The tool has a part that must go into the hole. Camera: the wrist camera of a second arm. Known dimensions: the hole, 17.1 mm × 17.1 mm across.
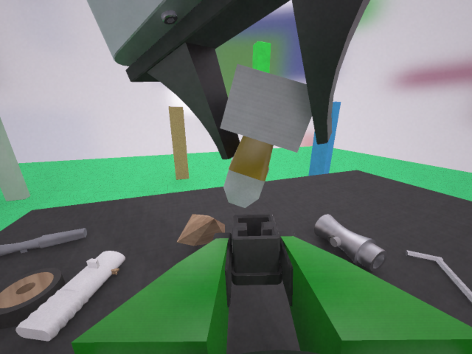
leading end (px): (237, 202)
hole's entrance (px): (254, 224)
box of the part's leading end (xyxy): [228, 196, 246, 208]
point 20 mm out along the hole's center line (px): (253, 188)

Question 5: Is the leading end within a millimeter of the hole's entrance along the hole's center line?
no
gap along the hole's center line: 13.3 mm
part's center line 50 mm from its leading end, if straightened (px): (231, 92)
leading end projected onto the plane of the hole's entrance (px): (239, 225)

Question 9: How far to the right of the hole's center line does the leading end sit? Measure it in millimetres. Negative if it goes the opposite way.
-7.9

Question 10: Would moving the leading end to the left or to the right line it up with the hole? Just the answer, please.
right

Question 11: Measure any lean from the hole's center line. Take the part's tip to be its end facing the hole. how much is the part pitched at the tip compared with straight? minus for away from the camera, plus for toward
+2°

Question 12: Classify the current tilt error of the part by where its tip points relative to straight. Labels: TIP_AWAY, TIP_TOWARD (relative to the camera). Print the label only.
TIP_TOWARD

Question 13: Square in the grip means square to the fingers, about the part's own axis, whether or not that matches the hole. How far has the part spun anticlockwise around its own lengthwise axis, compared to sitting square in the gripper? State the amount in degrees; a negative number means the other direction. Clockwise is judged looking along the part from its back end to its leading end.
28

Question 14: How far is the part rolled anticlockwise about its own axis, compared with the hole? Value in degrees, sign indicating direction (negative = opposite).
-7

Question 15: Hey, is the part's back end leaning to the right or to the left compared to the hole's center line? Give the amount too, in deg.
right, 20 degrees

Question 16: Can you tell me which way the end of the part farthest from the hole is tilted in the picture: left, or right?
Right
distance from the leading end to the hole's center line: 7.9 mm
